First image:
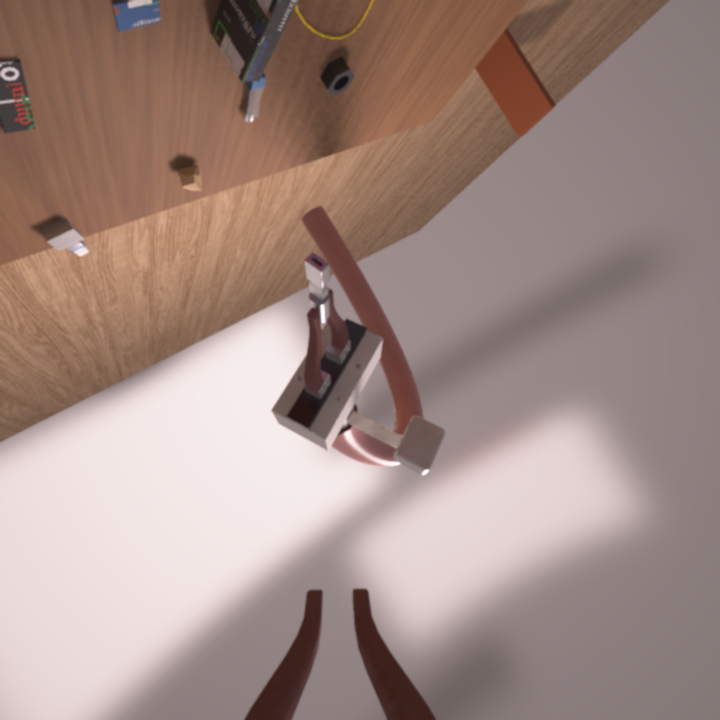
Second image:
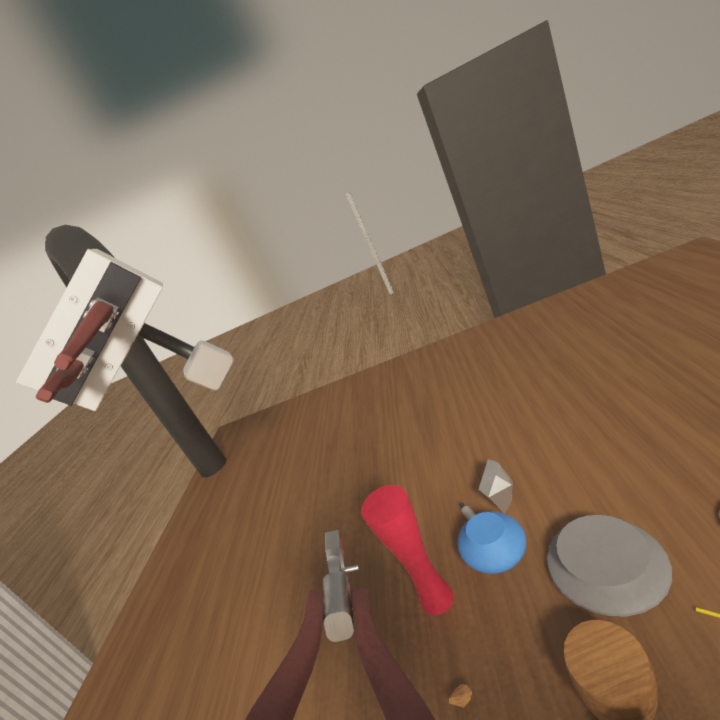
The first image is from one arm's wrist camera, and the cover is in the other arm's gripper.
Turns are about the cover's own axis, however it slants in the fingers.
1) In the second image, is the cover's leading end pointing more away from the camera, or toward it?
away
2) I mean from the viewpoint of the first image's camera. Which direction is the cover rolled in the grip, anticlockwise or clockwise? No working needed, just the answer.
clockwise
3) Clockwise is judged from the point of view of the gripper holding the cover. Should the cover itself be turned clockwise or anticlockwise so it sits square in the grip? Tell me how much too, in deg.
10 degrees clockwise
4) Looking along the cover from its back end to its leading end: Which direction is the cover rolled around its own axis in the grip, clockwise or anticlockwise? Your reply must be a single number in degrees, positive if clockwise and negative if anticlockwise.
-10
